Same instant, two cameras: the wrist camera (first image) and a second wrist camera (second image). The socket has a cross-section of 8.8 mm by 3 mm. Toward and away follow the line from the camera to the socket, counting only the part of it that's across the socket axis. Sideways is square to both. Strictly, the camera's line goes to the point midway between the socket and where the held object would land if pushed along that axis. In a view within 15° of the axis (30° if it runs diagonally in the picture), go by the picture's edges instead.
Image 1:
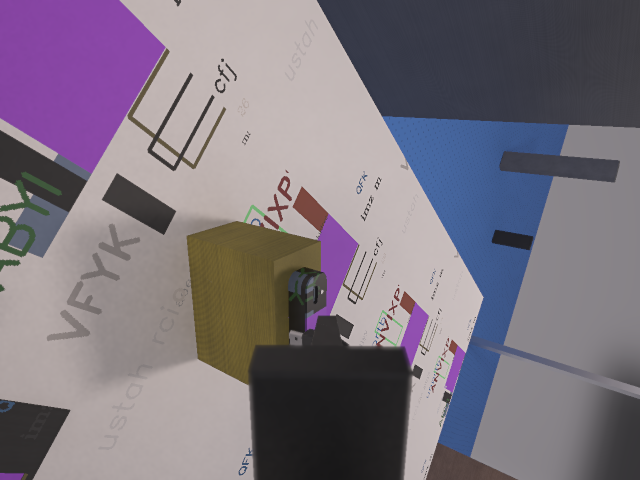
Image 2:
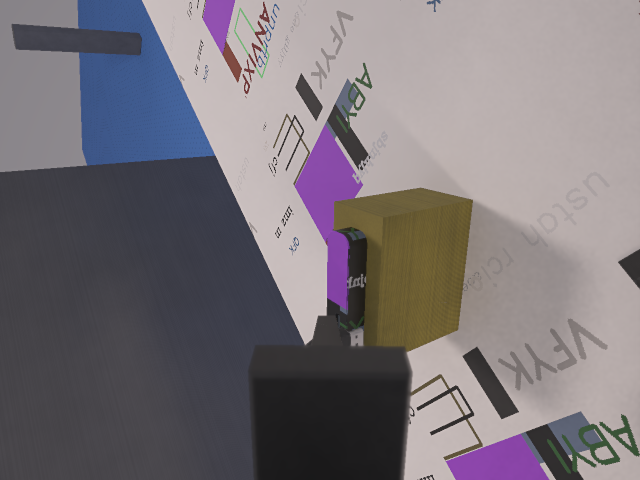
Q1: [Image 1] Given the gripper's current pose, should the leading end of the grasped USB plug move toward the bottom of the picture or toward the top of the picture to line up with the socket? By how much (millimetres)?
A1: 21.1 mm up

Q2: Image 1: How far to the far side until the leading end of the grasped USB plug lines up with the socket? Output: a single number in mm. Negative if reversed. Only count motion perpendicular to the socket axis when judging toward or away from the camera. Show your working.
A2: Image 1: tip at (291, 339), socket at (315, 294)
Image 2: tip at (361, 336), socket at (337, 322)
Let g be the gap along the axis, d the offset away from image 1's camera, and s the offset downward in image 1
s ≈ 21.1 mm
In image 1 it looks -3.8 mm out along the axis: 0.84 g + 0.54 d - 0.03 s = -3.8
In image 2 it looks 8.6 mm across the axis (down is positive): -0.93 d - 0.36 s = 8.6
Solving: g = 7.4 mm, d = -17.4 mm
So: 17.4

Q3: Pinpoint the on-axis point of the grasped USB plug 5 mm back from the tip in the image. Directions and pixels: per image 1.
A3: (301, 342)

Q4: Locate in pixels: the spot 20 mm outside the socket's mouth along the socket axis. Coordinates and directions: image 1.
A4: (353, 307)

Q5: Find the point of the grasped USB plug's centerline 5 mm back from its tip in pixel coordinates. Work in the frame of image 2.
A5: (351, 340)

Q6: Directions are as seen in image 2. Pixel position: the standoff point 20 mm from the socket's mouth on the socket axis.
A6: (300, 334)

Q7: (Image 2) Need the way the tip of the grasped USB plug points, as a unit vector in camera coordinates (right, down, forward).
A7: [0.88, -0.19, 0.44]

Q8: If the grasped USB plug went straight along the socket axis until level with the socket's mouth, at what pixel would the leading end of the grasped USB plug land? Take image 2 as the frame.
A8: (376, 331)

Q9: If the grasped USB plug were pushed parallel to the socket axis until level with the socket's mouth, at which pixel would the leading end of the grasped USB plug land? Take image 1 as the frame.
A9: (277, 333)

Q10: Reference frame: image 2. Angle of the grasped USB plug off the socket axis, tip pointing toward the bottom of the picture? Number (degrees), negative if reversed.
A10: 2
